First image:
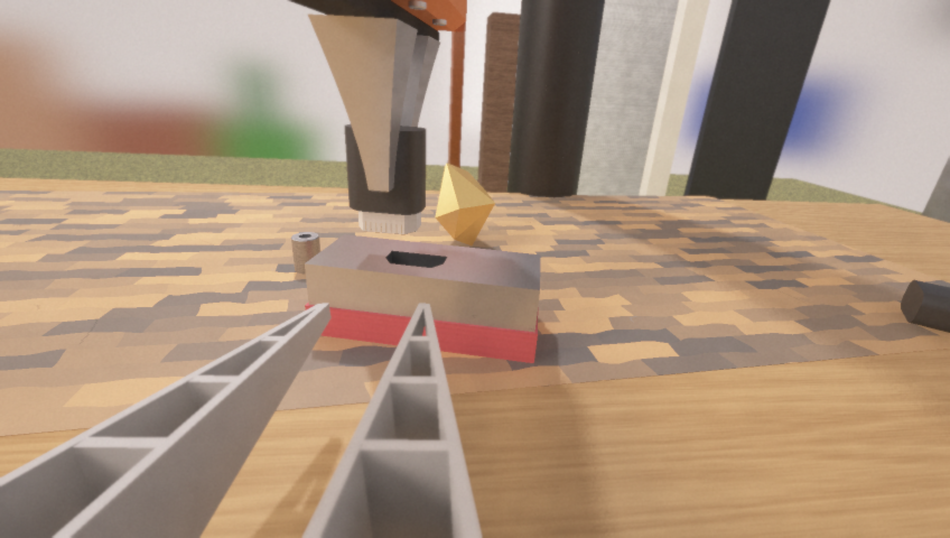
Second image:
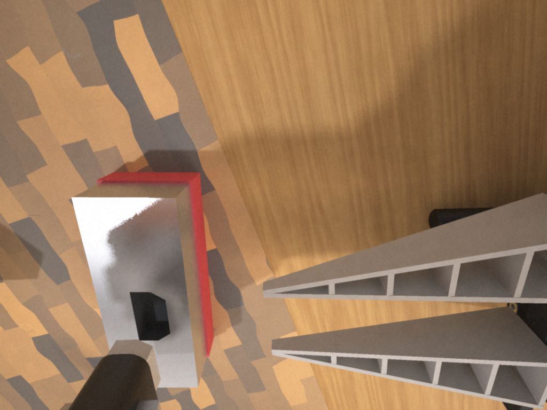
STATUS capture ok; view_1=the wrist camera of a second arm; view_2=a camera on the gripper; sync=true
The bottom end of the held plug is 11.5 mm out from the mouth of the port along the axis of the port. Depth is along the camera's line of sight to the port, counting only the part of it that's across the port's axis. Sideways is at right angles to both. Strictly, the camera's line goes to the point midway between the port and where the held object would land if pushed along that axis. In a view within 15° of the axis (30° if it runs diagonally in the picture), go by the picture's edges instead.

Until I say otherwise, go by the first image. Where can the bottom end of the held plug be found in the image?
(388, 228)
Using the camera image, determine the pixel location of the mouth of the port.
(415, 259)
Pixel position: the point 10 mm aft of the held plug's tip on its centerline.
(388, 202)
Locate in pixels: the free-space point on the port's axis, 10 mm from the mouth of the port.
(415, 235)
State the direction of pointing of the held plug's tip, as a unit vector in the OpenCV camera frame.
[-0.06, 0.92, 0.38]
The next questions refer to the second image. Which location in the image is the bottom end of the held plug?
(140, 363)
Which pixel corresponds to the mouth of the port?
(151, 317)
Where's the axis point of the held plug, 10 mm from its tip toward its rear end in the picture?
(127, 388)
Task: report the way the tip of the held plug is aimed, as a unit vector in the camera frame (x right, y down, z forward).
[-0.01, -0.35, 0.94]
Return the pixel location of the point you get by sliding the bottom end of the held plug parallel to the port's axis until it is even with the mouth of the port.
(152, 339)
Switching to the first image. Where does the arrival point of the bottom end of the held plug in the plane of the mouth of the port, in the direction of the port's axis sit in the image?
(389, 255)
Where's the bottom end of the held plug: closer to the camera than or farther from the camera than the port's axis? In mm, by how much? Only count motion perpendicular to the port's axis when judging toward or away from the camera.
4.3 mm farther
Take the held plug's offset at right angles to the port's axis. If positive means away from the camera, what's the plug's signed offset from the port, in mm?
+4.3 mm
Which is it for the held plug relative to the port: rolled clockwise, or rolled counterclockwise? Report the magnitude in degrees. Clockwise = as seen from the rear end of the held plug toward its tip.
2° counterclockwise
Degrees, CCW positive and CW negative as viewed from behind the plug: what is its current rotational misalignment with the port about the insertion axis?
2°
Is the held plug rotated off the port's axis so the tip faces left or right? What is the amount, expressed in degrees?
0°
